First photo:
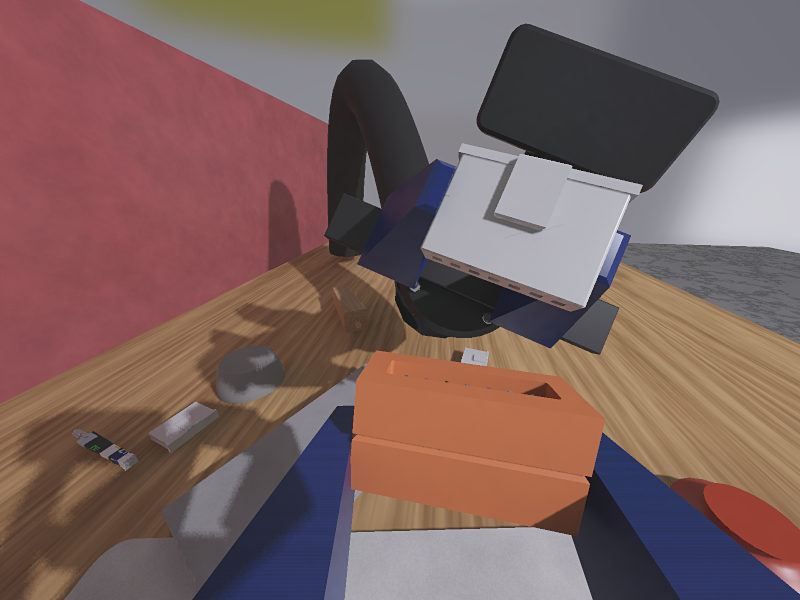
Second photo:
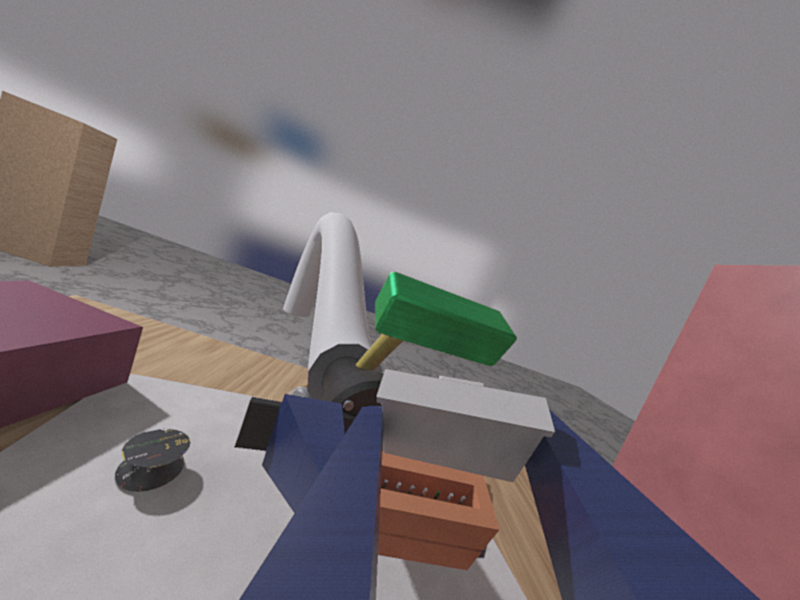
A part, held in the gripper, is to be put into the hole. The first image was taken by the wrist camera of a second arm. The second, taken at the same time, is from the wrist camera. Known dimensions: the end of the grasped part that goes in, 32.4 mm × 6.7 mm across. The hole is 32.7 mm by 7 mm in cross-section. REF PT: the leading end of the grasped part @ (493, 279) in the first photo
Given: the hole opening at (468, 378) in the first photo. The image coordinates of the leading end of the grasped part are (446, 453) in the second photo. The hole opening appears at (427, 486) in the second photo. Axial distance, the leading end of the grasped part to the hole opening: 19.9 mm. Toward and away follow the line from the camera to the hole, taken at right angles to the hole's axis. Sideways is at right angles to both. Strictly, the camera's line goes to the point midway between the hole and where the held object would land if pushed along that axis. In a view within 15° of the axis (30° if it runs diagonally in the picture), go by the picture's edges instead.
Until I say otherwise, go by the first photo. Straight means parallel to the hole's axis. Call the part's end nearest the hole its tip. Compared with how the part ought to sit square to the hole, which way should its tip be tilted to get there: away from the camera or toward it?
Away from the camera
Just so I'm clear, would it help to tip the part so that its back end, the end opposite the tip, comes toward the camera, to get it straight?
Yes
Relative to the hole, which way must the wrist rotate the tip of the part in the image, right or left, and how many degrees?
Right, 14.1 degrees
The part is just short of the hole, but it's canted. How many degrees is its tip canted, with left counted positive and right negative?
+14.1°
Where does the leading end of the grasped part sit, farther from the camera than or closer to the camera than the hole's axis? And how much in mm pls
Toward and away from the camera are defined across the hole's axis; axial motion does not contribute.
farther, 5 mm
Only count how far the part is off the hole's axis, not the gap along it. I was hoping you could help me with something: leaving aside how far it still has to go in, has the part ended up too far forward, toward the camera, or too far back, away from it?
back
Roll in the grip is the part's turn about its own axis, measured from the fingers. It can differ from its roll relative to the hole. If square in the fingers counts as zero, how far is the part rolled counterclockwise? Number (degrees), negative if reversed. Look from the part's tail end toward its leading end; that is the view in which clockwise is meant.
-11.8
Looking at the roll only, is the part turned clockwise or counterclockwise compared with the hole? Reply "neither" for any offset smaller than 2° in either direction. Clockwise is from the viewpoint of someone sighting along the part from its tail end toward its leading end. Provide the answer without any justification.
clockwise
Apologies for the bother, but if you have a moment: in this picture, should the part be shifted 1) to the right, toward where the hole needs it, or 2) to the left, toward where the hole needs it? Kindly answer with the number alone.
2
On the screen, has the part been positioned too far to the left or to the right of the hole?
It has been positioned too far to the right.
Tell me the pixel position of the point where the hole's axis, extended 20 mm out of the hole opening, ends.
(483, 279)
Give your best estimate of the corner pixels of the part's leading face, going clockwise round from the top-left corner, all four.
(419, 248), (585, 308), (571, 312), (424, 257)
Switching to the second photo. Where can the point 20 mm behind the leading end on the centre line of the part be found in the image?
(458, 409)
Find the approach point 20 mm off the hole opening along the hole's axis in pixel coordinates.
(453, 440)
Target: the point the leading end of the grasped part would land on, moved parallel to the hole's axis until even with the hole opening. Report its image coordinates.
(420, 500)
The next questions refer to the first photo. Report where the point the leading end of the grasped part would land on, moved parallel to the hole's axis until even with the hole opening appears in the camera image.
(479, 371)
